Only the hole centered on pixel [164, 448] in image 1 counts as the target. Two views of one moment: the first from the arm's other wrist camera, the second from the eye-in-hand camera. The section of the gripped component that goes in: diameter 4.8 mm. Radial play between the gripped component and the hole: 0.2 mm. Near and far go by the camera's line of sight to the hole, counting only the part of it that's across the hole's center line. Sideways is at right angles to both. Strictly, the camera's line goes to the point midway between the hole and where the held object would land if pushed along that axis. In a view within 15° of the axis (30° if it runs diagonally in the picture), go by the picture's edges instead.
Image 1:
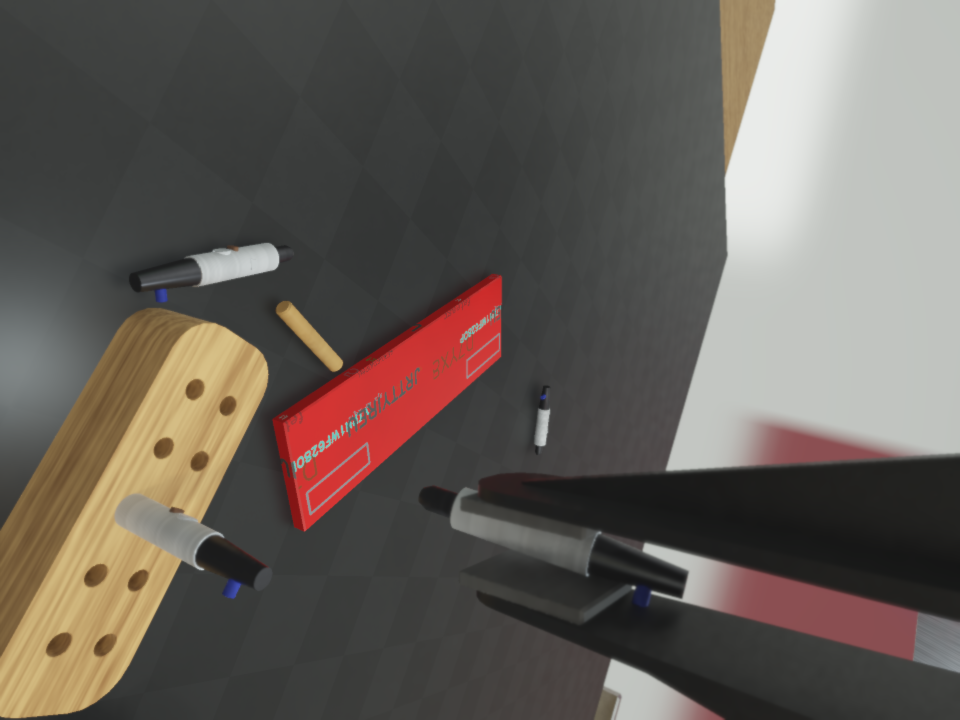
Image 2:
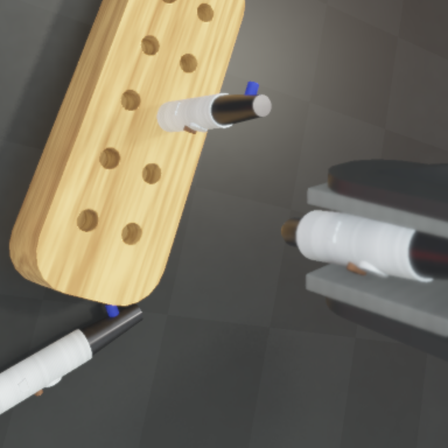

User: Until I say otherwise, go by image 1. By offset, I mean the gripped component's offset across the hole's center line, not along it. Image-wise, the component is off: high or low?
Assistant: High

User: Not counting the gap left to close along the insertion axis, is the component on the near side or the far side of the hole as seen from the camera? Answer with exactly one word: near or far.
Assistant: far

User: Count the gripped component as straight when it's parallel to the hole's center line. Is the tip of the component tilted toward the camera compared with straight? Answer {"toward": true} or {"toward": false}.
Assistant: {"toward": true}

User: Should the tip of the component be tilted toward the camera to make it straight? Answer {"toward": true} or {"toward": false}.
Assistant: {"toward": false}

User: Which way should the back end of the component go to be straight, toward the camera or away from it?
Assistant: Toward the camera, by 2°.

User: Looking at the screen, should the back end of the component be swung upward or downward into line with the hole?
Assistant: downward

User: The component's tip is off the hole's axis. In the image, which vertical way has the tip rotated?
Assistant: Down
